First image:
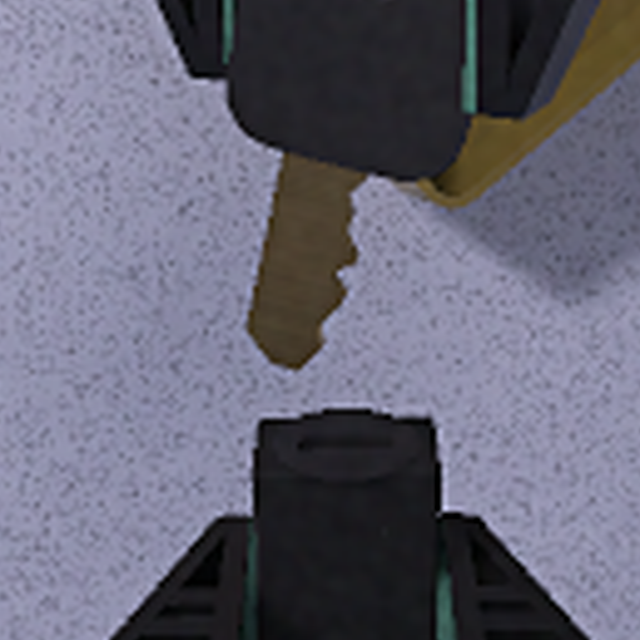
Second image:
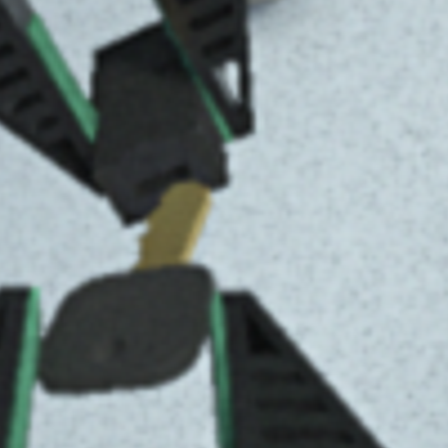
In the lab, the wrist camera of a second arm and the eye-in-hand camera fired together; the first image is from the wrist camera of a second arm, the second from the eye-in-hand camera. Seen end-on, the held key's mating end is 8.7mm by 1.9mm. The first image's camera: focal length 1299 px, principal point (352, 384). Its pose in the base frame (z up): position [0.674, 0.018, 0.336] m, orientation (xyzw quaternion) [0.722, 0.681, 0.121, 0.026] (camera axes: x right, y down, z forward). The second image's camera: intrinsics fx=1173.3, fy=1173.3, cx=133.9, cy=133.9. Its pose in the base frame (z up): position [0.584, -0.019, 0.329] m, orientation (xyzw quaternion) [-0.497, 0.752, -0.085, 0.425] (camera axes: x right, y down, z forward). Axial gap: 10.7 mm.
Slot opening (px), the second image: (161, 181)
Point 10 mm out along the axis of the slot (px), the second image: (162, 218)
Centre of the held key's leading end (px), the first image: (286, 362)
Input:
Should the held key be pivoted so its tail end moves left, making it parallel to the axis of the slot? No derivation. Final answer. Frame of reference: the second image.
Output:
No
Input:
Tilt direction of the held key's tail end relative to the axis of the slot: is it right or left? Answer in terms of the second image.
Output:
Left
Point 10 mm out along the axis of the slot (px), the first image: (345, 353)
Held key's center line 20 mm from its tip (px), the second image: (151, 270)
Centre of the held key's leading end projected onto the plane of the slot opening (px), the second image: (184, 149)
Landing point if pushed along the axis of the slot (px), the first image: (289, 460)
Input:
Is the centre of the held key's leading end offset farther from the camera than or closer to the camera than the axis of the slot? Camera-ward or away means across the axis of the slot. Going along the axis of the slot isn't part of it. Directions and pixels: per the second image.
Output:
Closer
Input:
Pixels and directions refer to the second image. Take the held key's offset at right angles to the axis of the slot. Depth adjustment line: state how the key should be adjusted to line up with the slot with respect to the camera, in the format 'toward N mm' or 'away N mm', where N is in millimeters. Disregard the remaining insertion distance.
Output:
away 5.3 mm
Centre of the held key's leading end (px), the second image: (187, 189)
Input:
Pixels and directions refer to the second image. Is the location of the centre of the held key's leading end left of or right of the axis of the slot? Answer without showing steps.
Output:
Right
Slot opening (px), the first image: (346, 442)
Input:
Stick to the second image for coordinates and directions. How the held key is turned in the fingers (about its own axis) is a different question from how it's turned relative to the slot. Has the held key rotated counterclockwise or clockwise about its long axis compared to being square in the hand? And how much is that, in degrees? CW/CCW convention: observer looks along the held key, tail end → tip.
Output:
21° counterclockwise
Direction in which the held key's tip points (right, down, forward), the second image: [0.26, -0.48, 0.84]
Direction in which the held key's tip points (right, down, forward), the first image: [-0.22, 0.80, 0.56]
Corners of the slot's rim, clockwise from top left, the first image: (299, 436), (392, 435), (393, 448), (298, 449)
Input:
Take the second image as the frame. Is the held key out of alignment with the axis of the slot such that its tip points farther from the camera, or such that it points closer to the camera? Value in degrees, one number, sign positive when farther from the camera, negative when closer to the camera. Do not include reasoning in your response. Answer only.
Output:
1
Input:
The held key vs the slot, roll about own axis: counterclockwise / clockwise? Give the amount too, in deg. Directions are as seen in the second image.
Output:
7° clockwise
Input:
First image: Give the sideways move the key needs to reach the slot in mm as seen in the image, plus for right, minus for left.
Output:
+5.6 mm
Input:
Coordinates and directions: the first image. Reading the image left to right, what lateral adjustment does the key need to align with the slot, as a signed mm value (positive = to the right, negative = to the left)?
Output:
+5.6 mm
